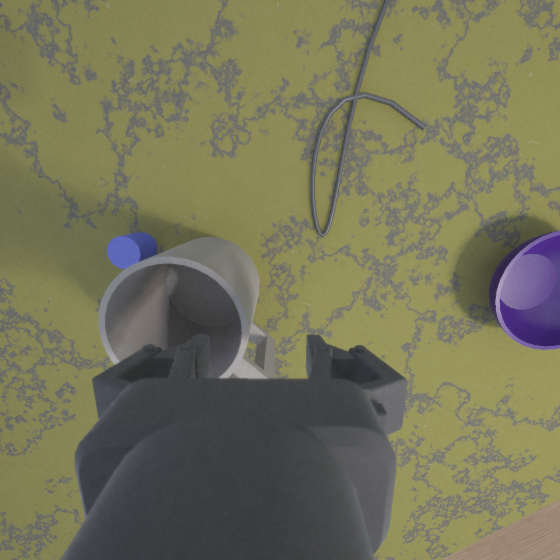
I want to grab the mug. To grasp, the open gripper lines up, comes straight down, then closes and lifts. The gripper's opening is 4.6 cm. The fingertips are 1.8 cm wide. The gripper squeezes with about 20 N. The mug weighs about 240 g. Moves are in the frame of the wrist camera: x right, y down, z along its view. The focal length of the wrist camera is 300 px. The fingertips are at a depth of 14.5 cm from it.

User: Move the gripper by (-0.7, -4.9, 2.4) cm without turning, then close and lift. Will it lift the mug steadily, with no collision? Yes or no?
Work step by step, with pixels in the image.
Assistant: Open fingertips: (208, 253) and (290, 253)
Their height above the table: 8.0 cm
Way in: a finger hits the mug at (189, 260).
Answer: No
